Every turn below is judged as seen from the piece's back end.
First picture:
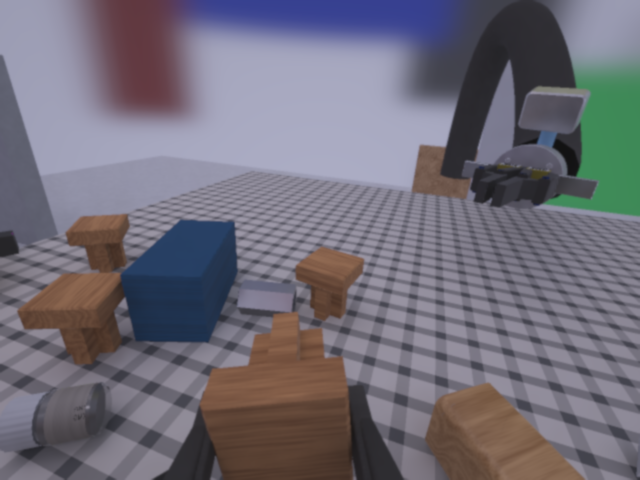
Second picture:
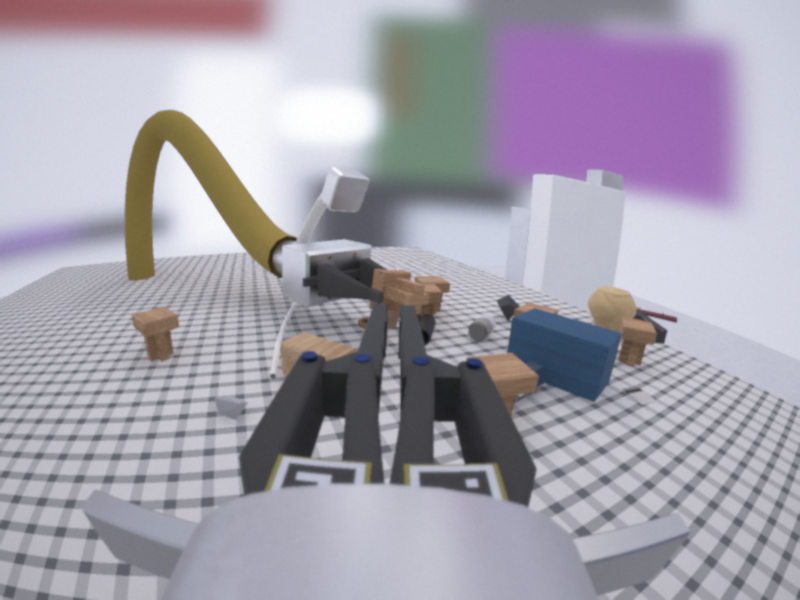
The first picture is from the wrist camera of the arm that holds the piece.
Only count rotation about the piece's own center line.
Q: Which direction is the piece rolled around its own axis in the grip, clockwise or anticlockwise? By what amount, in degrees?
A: anticlockwise, 7.6°
